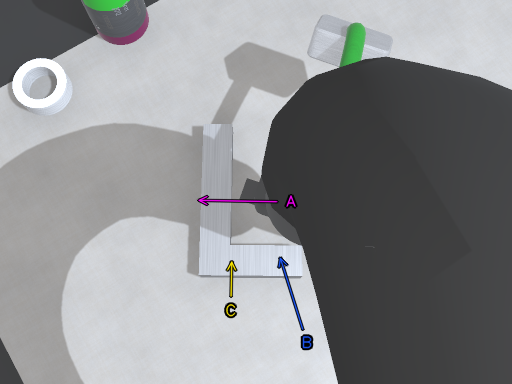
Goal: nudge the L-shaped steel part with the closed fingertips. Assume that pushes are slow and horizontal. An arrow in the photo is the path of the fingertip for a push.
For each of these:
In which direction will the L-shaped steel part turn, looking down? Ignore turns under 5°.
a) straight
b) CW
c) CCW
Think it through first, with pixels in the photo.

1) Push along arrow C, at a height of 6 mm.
Center of mass: (231, 219)
Path: (231, 296) to (231, 262)
The line of the push goes through the center of mass.
That leaves almost no lever to turn it.
Answer: a
